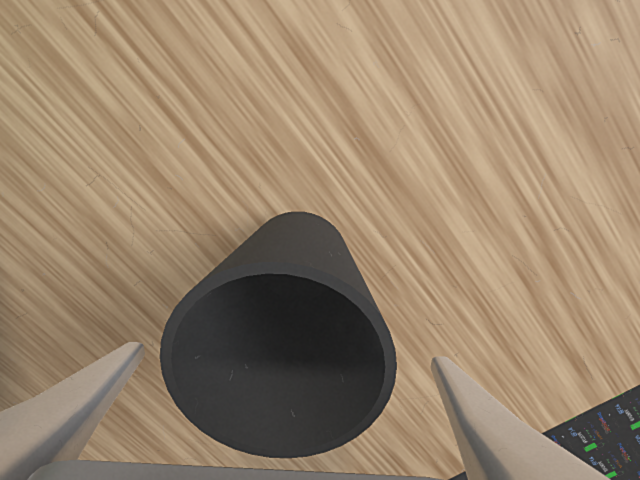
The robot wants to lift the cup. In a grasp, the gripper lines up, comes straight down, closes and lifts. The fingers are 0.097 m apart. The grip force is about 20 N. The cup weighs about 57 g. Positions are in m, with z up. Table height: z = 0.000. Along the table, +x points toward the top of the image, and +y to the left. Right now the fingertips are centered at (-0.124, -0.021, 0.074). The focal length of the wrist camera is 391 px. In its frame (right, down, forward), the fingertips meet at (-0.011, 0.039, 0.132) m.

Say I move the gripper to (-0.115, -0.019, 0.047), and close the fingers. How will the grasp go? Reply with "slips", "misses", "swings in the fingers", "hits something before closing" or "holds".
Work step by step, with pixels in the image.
Open fingertips: (167, 287) and (413, 299)
Their height above the table: 0.047 m
Way in: clear.
The fingers overlap it by 0.040 m from their tips.
Width at the pads: 0.070 m
Once gripped, the pads press on it head-on.
Weight: about 57 g
Center of mass: (291, 297), 0.005 m horizontally from the middle of where it's gripped
The pads can hold that.
Answer: holds
